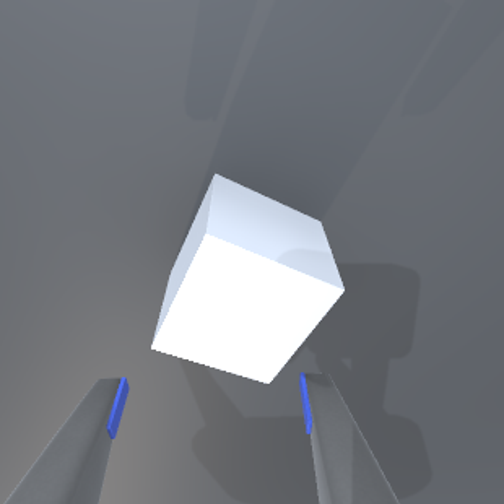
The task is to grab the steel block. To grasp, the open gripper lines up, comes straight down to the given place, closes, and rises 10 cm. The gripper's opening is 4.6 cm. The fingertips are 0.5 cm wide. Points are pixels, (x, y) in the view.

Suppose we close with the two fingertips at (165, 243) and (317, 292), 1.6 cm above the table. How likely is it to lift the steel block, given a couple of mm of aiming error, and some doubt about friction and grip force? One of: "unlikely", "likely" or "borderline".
likely
